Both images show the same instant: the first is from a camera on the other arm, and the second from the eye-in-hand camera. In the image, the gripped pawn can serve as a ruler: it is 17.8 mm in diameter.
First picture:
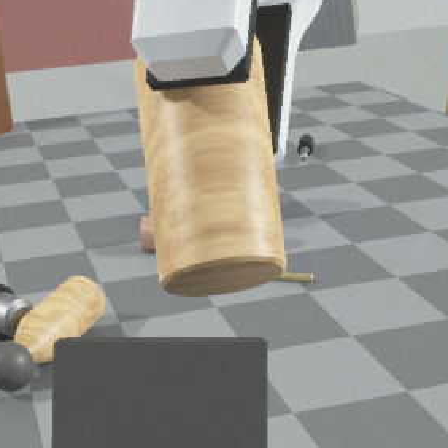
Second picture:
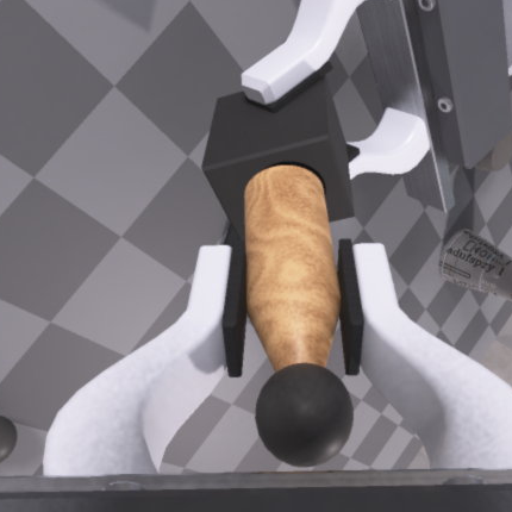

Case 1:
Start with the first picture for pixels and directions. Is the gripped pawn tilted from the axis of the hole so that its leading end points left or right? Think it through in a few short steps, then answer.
Leading end at (222, 280)
20 mm back along its center line: (205, 139)
If it were straight, that would be at (223, 141)
The difference has a component of 18.2 px left
At about 7.11 px/mm, that's 18.2 / 7.11 = 2.6 mm
Its tail end leans asin(2.6 / 20) = 7° that way, so its leading end points right
Answer: right
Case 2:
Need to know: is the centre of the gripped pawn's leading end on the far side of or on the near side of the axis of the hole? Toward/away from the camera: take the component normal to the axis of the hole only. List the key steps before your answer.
The first picture: leading end at (222, 280), hole at (166, 358)
The second picture: leading end at (283, 193), hole at (289, 191)
Let g be the gap along the axis, d the offset away from the first picture's camera, and s the offset to the right in the first picture
s ≈ 7.9 mm
In the first picture it looks 10.9 mm out along the axis: 0.98 g - 0.21 d + 0.01 s = 10.9
In the second picture it looks -1.2 mm across the axis (right is positive): -0.95 d - 0.31 s = -1.2
Solving: g = 10.8 mm, d = -1.3 mm
Answer: near side
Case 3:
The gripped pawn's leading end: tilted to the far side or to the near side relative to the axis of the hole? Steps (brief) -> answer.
Leading end at (222, 280)
20 mm back along its center line: (205, 139)
If it were straight, that would be at (223, 141)
The difference has a component of 3.7 px to the near side
At about 3.65 px/mm, that's 3.7 / 3.65 = 1.0 mm
Its tail end leans asin(1.0 / 20) = 3° that way, so its leading end points to the far side
Answer: far side
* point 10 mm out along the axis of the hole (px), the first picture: (167, 289)
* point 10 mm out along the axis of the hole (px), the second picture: (288, 217)
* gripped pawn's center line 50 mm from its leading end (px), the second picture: (303, 409)
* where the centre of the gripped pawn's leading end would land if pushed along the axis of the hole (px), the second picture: (284, 165)
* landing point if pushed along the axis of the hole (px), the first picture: (222, 356)
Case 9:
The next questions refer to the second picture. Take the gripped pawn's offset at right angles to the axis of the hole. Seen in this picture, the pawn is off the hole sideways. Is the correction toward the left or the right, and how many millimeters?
Toward the right, 1.3 mm
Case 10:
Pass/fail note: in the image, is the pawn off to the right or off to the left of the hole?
Off to the left
